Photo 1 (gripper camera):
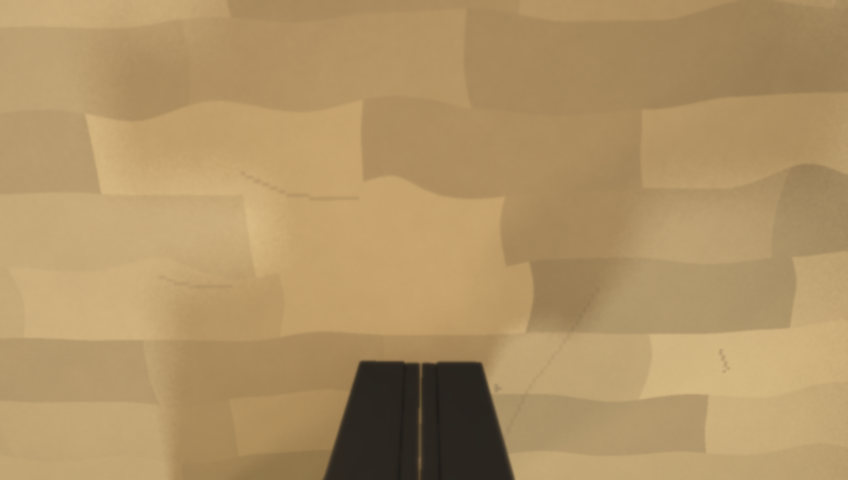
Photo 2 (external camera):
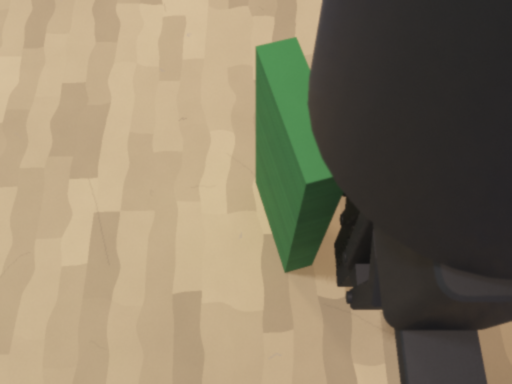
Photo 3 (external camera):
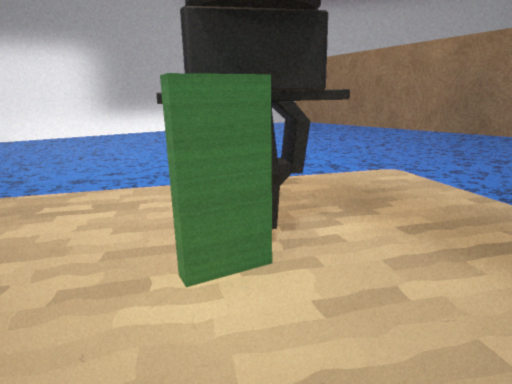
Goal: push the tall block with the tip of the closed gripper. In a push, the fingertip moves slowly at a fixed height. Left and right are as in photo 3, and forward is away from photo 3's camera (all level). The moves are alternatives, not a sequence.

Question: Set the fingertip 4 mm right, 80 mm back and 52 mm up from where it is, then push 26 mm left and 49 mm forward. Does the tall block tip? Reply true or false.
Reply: true

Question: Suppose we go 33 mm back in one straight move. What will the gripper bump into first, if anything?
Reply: The tall block

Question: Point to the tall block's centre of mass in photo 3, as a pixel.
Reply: [222, 179]

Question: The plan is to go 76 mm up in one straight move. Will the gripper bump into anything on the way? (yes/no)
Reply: no

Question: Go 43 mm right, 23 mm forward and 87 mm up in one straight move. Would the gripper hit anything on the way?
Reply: No

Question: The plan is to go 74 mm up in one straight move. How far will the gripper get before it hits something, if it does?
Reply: All the way
